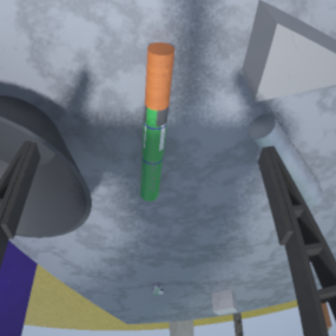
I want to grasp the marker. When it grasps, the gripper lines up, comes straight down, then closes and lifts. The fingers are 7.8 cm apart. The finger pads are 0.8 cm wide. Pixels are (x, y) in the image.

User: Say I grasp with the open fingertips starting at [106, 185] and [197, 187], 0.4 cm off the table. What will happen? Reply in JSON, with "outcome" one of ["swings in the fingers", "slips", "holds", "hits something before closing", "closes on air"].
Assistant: {"outcome": "holds"}
